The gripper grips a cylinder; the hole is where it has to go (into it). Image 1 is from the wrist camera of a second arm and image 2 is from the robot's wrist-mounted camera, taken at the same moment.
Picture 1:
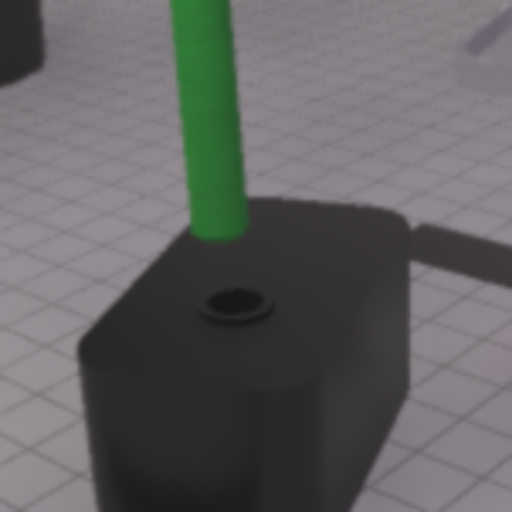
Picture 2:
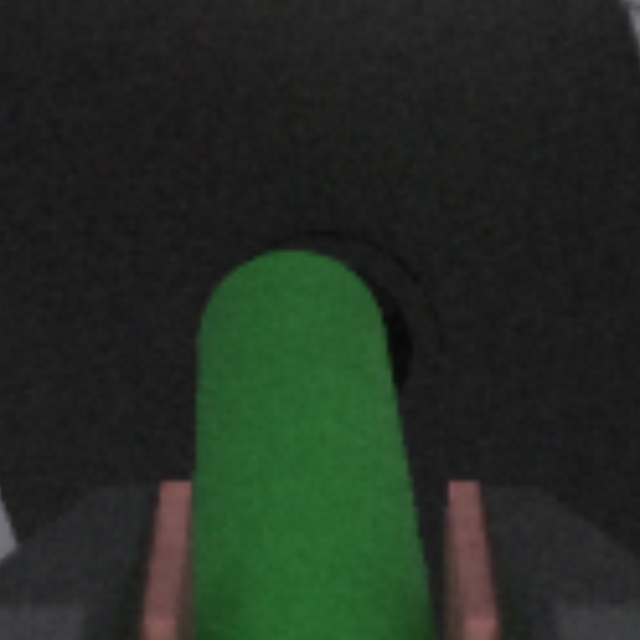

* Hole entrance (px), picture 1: (235, 301)
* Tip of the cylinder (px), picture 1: (220, 236)
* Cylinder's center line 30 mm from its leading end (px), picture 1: (204, 48)
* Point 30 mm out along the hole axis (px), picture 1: (225, 127)
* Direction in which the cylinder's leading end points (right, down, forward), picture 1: [0.07, 0.93, 0.36]
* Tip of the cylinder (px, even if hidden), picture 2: (291, 332)
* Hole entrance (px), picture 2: (323, 348)
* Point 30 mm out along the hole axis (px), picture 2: (281, 487)
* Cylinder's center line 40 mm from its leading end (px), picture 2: (310, 616)
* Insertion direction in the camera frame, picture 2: [0.06, -0.07, 1.00]
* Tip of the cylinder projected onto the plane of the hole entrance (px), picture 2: (309, 283)
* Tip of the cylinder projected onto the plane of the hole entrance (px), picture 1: (225, 311)

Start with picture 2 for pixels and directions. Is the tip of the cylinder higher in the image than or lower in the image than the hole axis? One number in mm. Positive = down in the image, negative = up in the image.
-3.6

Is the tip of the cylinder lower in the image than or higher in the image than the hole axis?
Higher

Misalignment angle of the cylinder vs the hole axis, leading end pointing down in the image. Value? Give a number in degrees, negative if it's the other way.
-4

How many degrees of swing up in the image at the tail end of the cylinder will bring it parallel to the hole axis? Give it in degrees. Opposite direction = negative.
4

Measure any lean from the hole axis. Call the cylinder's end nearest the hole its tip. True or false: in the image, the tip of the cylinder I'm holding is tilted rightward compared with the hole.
False

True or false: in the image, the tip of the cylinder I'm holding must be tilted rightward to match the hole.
True

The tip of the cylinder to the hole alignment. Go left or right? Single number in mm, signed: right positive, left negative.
0.8

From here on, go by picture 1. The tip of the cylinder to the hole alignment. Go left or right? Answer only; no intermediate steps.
Right

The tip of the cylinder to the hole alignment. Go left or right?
Right
